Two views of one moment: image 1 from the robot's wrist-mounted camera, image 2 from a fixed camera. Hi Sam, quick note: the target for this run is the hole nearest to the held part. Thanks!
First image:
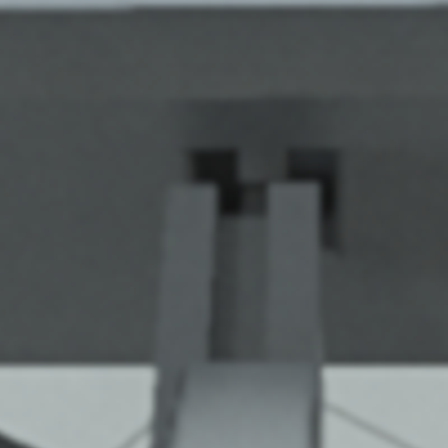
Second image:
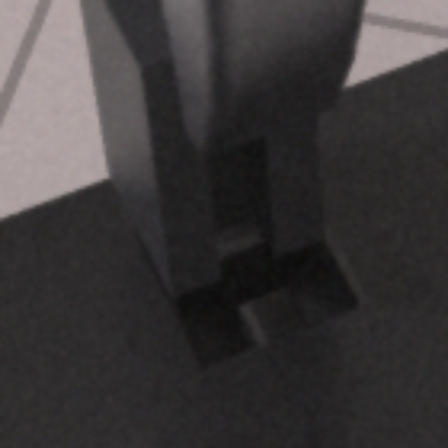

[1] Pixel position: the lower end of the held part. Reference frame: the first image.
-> x=246, y=234
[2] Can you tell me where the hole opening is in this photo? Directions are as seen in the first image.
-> x=264, y=206
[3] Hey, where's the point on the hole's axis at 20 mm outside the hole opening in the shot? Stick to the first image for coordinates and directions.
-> x=258, y=358
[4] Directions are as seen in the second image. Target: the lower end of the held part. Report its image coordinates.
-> x=215, y=205
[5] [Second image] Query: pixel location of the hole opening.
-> x=251, y=268
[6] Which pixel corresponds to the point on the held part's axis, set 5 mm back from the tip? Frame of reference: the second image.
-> x=212, y=173
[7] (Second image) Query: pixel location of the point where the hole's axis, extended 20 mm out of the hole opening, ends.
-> x=230, y=131
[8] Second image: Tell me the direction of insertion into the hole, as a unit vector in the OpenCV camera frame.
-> [-0.01, 0.52, 0.85]
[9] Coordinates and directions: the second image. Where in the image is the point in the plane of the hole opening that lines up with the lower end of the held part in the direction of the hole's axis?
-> x=223, y=250
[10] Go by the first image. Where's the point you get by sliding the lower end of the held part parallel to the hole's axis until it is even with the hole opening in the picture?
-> x=248, y=186
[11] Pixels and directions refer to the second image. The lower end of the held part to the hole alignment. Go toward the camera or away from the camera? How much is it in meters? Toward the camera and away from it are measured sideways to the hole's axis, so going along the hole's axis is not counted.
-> 0.002 m toward
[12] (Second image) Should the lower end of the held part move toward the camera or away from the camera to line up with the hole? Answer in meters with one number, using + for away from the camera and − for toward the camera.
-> -0.002
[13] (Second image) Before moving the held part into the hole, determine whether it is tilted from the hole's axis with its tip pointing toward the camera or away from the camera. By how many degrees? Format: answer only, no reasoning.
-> 3 deg away
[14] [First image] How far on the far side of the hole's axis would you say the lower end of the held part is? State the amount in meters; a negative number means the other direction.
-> -0.003
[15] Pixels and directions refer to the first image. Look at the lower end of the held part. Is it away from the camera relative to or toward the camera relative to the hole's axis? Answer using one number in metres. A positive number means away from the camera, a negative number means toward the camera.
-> -0.003
